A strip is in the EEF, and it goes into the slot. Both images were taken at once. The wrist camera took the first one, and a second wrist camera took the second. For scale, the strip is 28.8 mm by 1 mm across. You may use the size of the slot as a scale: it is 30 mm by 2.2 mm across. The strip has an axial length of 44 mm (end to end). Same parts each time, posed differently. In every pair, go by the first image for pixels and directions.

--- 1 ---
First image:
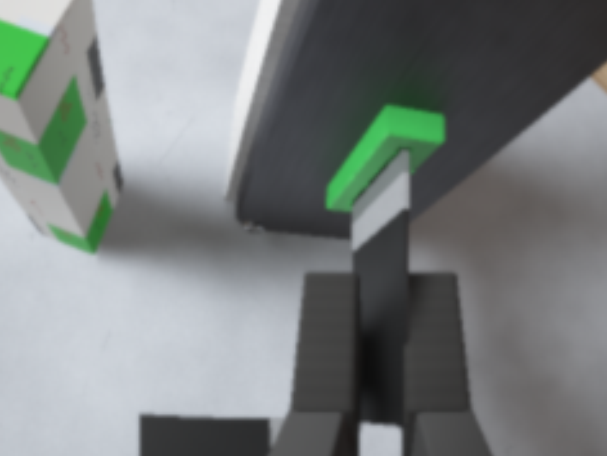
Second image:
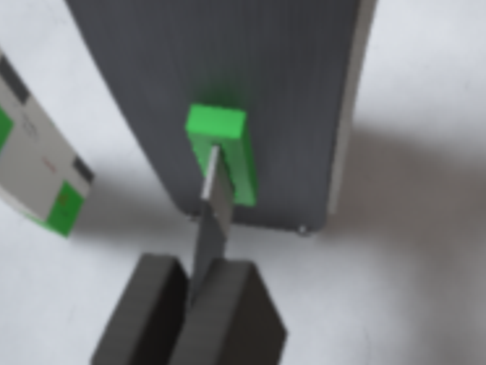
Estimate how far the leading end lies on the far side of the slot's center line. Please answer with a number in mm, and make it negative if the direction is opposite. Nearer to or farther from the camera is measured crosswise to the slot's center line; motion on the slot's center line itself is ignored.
0.1
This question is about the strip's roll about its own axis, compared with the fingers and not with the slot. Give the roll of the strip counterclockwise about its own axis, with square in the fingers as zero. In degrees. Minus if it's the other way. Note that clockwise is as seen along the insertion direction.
-19
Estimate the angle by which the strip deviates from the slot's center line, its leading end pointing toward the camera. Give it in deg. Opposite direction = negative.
0
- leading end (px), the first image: (377, 181)
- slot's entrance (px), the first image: (377, 180)

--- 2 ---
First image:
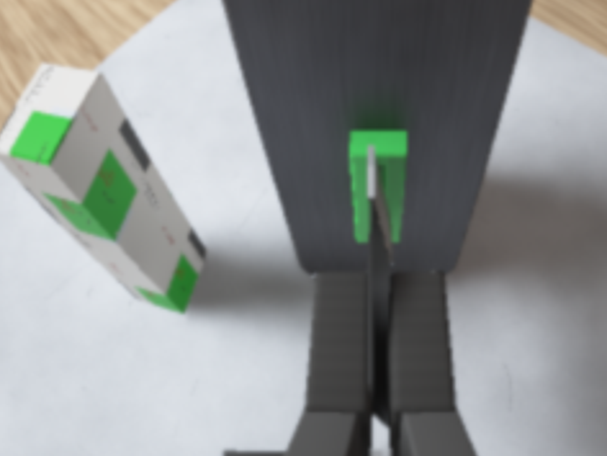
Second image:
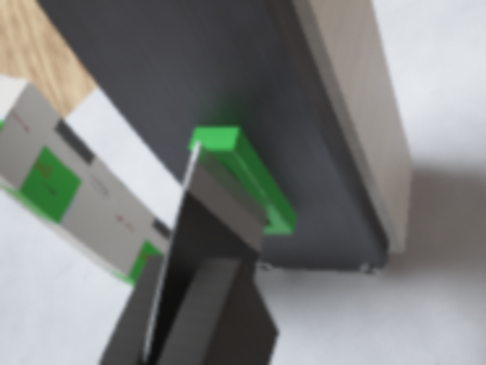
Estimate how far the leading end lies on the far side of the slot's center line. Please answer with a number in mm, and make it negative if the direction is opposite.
-7.4
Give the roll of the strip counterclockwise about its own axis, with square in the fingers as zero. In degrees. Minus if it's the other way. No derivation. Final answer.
7
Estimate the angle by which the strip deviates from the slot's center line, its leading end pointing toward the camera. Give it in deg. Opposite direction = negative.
0
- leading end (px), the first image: (381, 187)
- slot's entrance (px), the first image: (378, 205)
